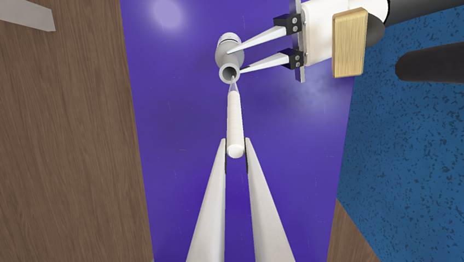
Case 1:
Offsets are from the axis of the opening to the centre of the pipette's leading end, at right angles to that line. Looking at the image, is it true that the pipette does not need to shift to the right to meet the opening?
Yes

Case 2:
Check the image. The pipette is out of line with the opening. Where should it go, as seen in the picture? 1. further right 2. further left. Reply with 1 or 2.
2
